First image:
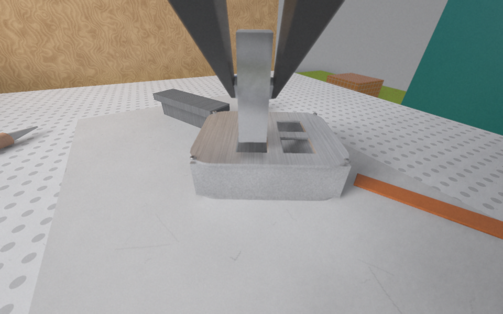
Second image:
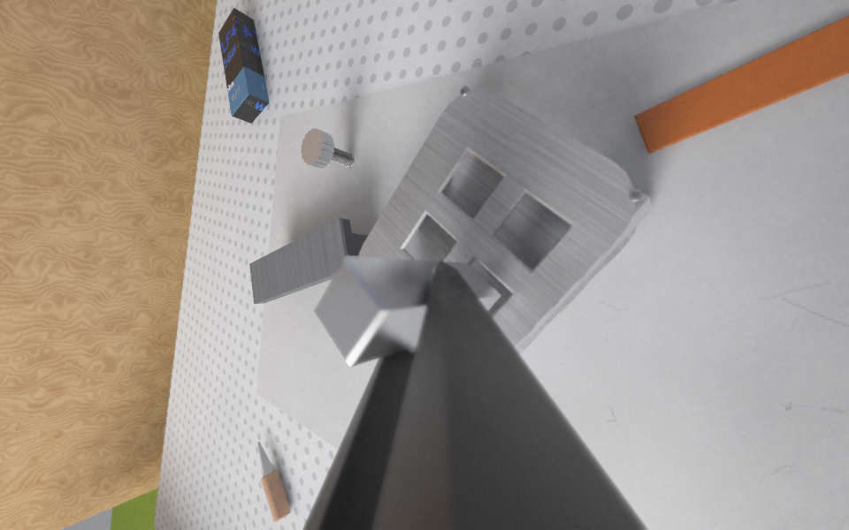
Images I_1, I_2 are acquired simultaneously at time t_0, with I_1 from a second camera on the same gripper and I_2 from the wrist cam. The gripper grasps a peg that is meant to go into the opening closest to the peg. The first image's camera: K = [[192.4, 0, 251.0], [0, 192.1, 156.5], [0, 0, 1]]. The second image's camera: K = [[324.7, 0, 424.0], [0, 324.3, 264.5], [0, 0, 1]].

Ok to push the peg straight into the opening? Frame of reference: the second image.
Yes. It's lined up and straight, so push it straight in.
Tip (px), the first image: (252, 137)
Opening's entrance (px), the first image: (252, 144)
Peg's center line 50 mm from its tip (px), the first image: (254, 65)
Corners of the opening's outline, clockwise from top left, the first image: (239, 137), (266, 137), (267, 152), (237, 151)
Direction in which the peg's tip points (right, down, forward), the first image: [-0.01, 0.83, 0.56]
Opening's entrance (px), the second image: (476, 294)
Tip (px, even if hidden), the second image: (470, 296)
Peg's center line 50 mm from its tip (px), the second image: (393, 305)
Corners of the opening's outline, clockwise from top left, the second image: (474, 258), (511, 292), (478, 330), (445, 295)
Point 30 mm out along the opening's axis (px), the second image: (439, 298)
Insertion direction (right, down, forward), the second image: [0.58, 0.02, 0.82]
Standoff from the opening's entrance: 7 mm
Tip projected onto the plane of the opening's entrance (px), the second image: (477, 295)
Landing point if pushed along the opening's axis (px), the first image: (252, 144)

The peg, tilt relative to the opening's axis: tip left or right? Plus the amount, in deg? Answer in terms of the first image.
0°
